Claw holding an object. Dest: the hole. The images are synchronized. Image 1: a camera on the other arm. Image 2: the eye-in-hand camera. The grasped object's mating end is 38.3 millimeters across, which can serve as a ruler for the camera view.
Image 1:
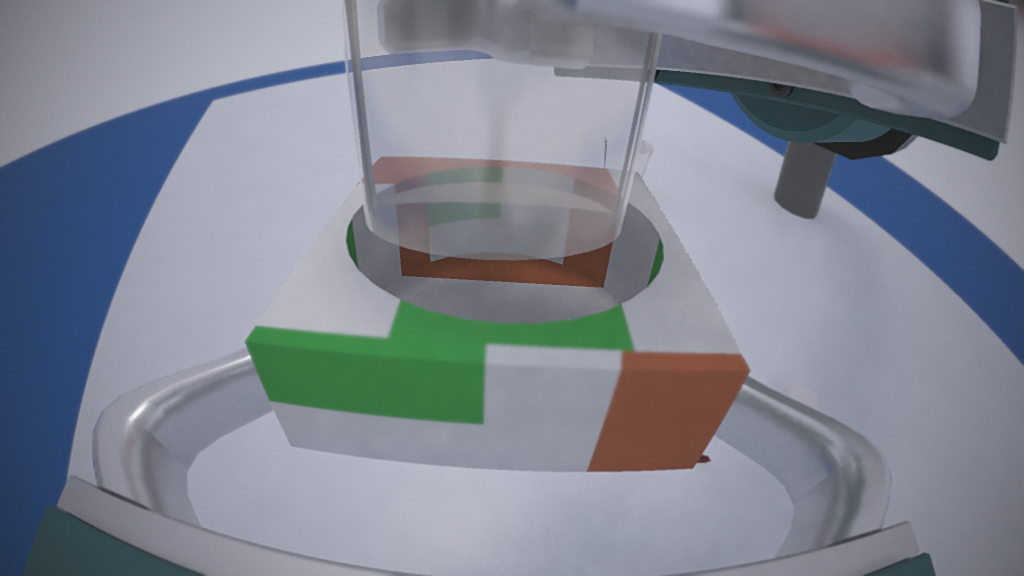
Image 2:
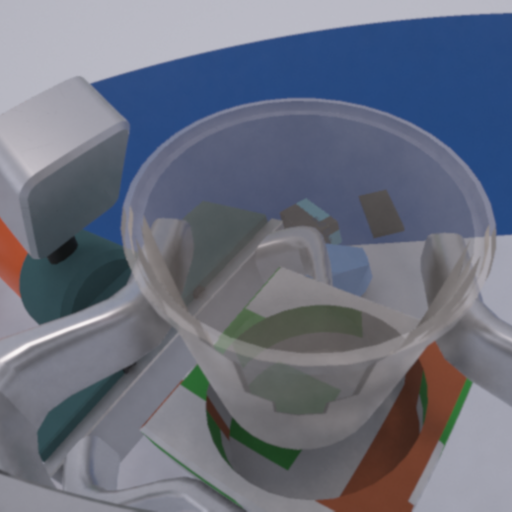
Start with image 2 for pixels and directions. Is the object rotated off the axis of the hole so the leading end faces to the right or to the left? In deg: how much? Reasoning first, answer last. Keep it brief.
Leading end at (300,370)
50 mm back along its center line: (310,210)
If it were straight, that would be at (257,194)
The difference has a component of 46.6 px to the right
At about 6.89 px/mm, that's 46.6 / 6.89 = 6.8 mm
Its rear end leans asin(6.8 / 50) = 8° that way, so its leading end points to the left
Answer: left, 8°
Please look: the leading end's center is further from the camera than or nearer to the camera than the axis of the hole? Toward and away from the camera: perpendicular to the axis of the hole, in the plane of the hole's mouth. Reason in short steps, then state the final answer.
Image 2: leading end at (300,370), hole at (314,391)
Image 1: leading end at (494,213), hole at (506,221)
Let g be the gap along the axis, d the offset away from image 2's camera, and s the offset to the right in image 2
s ≈ -1.9 mm
In image 2 it looks 5.6 mm out along the axis: 0.48 g + 0.88 d + 0.02 s = 5.6
In image 1 it looks 1.1 mm out along the axis: 0.89 g - 0.31 d + 0.32 s = 1.1
Solving: g = 3.5 mm, d = 4.5 mm
Answer: further
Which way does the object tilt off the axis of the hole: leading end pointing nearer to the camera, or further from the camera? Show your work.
If it were straight, the object would be seen about 32° from end-on
It's seen about 26° from end-on
Its rear end leans 32 - 26 = 6° nearer to the camera, so its leading end points further from the camera
Answer: further
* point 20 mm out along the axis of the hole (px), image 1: (514,100)
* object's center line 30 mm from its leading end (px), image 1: (502,12)
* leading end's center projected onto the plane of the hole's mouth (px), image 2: (302,377)
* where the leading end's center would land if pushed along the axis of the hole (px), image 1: (493,233)
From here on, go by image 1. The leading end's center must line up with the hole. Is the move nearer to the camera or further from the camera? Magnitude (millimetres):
further, 4.5 mm
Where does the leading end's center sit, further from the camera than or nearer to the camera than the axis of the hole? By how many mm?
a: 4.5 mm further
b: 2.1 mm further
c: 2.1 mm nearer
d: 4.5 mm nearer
d
